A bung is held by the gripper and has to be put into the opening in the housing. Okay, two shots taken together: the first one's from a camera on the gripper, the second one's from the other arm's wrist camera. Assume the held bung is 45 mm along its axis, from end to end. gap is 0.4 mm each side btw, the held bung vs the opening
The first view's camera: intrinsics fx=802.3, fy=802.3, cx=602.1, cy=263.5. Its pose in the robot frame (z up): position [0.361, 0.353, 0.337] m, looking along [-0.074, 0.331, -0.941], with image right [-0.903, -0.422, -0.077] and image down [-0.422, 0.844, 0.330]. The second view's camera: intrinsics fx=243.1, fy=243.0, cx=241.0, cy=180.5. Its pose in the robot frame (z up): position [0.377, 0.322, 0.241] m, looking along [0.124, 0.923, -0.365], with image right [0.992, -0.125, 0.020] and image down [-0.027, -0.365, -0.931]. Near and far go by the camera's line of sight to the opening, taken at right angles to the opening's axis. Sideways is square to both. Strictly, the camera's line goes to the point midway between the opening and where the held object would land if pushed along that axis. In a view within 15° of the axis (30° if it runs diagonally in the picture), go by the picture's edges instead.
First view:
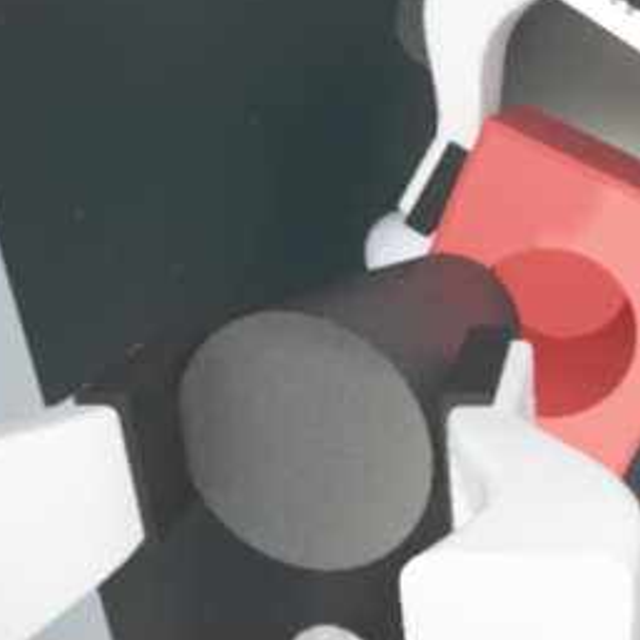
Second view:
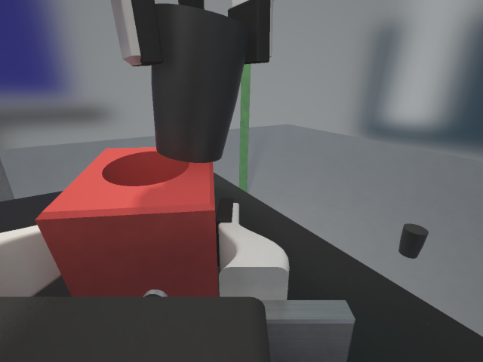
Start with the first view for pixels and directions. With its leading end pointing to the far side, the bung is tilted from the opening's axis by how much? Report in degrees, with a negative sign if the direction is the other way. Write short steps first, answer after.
Leading end at (449, 325)
30 mm back along its center line: (362, 395)
If it were straight, that would be at (403, 395)
The difference has a component of 17.6 px to the far side
At about 7.06 px/mm, that's 17.6 / 7.06 = 2.5 mm
Its rear end leans asin(2.5 / 30) = 5° that way, so its leading end points to the near side
=> -5
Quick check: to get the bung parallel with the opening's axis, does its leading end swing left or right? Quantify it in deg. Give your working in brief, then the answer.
Leading end at (449, 325)
30 mm back along its center line: (362, 395)
If it were straight, that would be at (403, 395)
The difference has a component of 38.6 px left
At about 7.75 px/mm, that's 38.6 / 7.75 = 5.0 mm
Its rear end leans asin(5.0 / 30) = 10° that way, so its leading end points right
=> Left, 10 deg
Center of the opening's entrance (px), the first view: (548, 335)
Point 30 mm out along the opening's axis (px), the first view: (531, 405)
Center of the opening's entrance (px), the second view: (147, 166)
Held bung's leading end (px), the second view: (190, 151)
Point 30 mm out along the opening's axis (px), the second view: (132, 80)
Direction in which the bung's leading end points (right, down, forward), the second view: [-0.17, 0.91, 0.38]
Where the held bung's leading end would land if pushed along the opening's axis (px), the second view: (190, 160)
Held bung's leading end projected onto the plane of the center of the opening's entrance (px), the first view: (453, 319)
